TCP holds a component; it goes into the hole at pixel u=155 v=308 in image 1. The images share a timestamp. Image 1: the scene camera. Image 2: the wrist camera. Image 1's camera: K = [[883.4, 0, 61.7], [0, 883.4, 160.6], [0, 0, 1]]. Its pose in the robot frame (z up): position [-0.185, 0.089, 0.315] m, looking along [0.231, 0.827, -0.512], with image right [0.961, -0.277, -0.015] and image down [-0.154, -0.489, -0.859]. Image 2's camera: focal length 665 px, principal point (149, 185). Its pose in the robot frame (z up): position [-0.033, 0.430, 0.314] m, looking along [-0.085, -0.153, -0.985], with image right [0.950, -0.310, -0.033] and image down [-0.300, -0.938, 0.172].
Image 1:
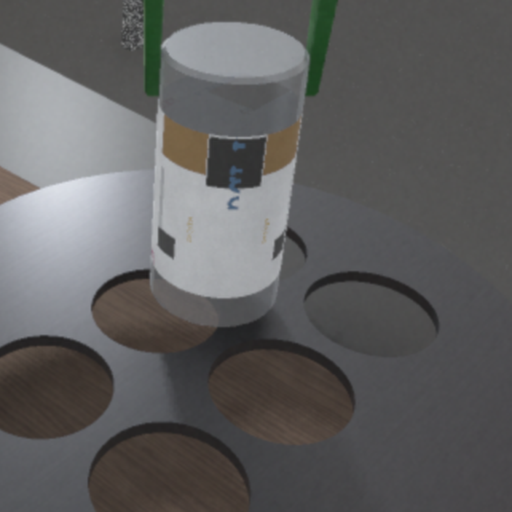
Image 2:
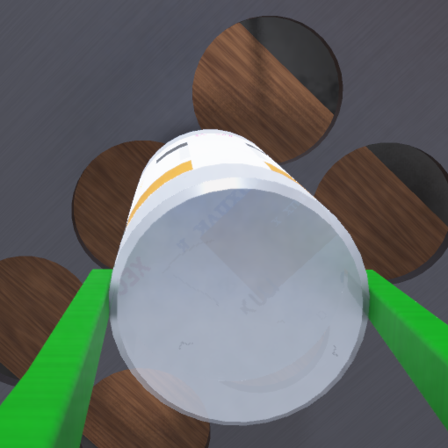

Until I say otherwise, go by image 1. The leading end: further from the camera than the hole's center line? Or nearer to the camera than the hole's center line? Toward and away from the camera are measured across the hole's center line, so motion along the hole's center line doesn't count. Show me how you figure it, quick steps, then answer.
Image 1: leading end at (212, 288), hole at (155, 308)
Image 2: leading end at (208, 201), hole at (143, 212)
Let g be the gap along the axis, d the offset away from image 1's camera, and s the offset to the right in image 1
s ≈ 25.2 mm
In image 1 it looks 11.0 mm out along the axis: 0.76 g + 0.64 d - 0.03 s = 11.0
In image 2 it looks -9.2 mm out along the axis: 0.22 g - 0.97 d - 0.07 s = -9.2
Solving: g = 7.6 mm, d = 9.4 mm
So: further
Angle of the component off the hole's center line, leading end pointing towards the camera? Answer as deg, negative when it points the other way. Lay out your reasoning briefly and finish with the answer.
If it were straight, the component would be seen about 51° from end-on
It's seen about 51° from end-on
Its tail end leans 51 - 51 = 0°
So: 0
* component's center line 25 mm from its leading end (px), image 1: (216, 243)
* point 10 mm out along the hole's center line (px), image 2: (142, 217)
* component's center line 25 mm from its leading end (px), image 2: (212, 215)
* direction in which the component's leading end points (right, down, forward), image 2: [0.03, -0.17, 0.98]
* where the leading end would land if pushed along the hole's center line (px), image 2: (207, 198)
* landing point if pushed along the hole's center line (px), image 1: (211, 300)
